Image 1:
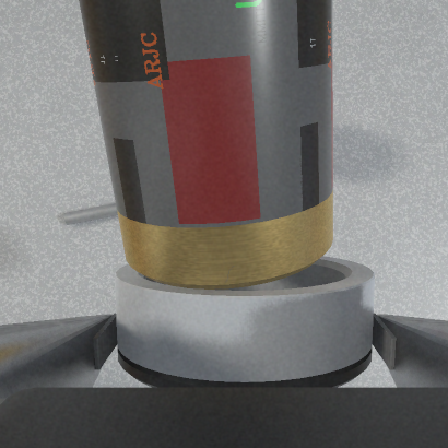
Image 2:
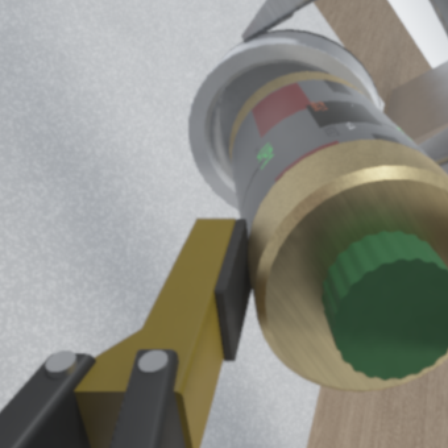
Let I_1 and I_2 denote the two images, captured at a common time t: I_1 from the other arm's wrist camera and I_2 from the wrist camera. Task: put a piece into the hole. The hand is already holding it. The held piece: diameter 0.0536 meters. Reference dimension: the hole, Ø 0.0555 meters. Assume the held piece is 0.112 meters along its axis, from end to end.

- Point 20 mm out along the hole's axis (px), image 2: x=278, y=159
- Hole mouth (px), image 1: x=244, y=268
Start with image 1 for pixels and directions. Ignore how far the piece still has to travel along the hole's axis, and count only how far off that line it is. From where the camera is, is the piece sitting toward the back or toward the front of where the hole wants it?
front
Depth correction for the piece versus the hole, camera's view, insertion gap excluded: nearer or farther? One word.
farther
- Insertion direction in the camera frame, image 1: [0.00, 0.99, 0.16]
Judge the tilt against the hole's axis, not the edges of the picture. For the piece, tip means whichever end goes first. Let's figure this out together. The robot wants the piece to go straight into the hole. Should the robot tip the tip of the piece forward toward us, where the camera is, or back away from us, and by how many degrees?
Forward toward us, 14 degrees.
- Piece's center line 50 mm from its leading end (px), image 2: x=335, y=198
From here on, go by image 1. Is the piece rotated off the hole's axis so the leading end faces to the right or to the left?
Right
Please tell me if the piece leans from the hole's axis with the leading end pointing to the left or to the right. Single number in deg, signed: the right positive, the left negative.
4
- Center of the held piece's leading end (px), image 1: x=229, y=247
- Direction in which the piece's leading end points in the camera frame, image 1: [0.07, 0.92, 0.39]
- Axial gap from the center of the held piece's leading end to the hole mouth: 6.9 mm
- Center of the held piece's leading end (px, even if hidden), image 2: x=306, y=144
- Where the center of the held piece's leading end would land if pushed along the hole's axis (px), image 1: x=229, y=272
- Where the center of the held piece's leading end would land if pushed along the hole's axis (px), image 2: x=308, y=137
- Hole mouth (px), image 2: x=285, y=138
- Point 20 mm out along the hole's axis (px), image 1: x=244, y=196
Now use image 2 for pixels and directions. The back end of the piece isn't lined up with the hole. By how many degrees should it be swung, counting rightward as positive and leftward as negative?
-13°
